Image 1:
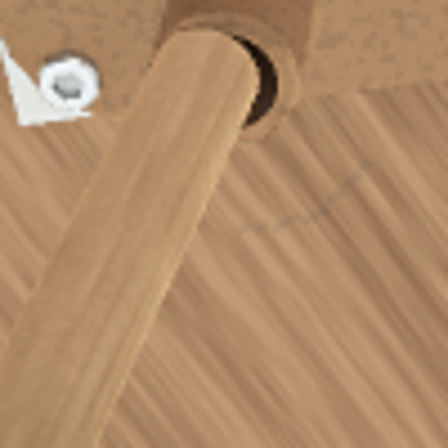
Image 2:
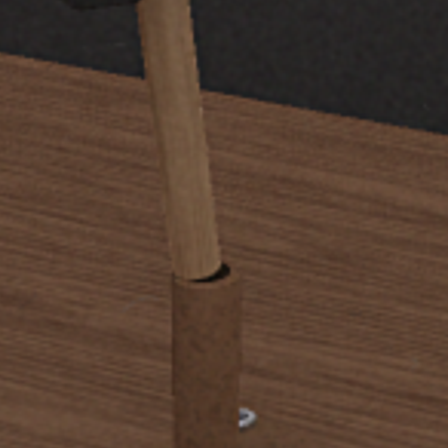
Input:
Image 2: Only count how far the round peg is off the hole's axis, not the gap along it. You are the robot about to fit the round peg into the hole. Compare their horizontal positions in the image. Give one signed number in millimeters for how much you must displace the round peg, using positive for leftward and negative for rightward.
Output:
-1.4 mm

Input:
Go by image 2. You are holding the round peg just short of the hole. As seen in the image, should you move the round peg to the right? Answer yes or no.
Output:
Yes

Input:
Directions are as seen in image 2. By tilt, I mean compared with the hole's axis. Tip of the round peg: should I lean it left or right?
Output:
Left.

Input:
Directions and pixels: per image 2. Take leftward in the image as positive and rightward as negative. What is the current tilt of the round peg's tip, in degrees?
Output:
-6°

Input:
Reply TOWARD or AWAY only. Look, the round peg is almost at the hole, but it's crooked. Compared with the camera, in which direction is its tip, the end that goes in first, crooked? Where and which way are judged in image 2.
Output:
AWAY

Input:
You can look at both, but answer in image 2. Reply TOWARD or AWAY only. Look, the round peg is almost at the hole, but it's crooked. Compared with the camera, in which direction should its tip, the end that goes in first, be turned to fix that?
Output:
TOWARD
